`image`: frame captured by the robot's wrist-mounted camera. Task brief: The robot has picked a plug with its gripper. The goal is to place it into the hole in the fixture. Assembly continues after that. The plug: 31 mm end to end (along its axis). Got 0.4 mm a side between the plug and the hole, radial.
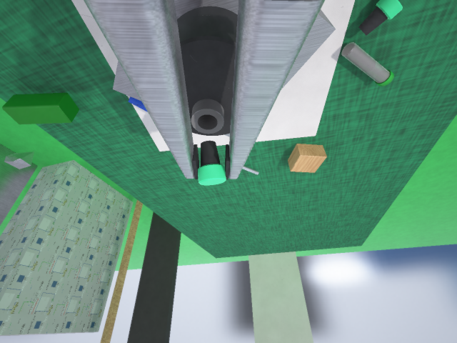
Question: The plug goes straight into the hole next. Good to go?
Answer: No. Tilt the plug's back end 9° left and 20° towards the camera, pivoting on its tip. Shift the plug 1.3 mm left and 10.9 mm towards the camera. Then slide it straight in.
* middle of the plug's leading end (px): (208, 143)
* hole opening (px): (207, 122)
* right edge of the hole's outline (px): (217, 123)
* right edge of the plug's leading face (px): (215, 143)
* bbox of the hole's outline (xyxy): [197, 114, 217, 129]
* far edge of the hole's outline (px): (207, 129)
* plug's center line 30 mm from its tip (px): (212, 180)
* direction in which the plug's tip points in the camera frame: [-0.12, -0.95, 0.27]
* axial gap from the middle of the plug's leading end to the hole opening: 12.2 mm
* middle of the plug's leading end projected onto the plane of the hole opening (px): (208, 132)
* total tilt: 22°
